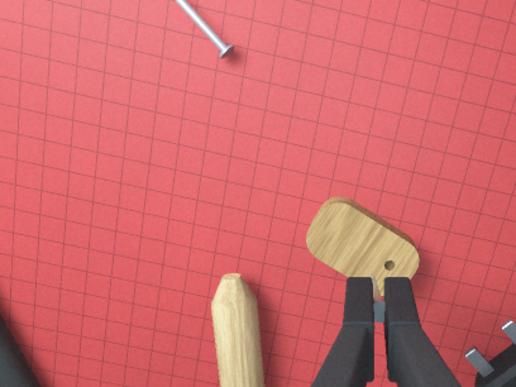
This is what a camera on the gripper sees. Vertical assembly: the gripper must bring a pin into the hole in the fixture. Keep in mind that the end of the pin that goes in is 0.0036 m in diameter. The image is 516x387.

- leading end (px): (370, 275)
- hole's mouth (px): (389, 265)
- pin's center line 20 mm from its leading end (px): (375, 294)
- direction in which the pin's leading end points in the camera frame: [-0.09, -0.27, 0.96]
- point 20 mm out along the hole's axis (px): (392, 281)
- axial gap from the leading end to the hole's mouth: 20.2 mm
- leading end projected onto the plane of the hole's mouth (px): (369, 259)
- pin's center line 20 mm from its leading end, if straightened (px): (370, 294)
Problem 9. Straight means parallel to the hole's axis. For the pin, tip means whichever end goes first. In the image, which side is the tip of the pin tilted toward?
Left
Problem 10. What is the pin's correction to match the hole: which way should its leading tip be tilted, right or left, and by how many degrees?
Right, 5 degrees
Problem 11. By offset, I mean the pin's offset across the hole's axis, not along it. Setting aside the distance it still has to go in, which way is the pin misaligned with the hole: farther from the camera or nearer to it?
Nearer
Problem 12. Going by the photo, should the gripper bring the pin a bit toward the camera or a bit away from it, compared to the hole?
A bit away from the camera, 3.9 mm.
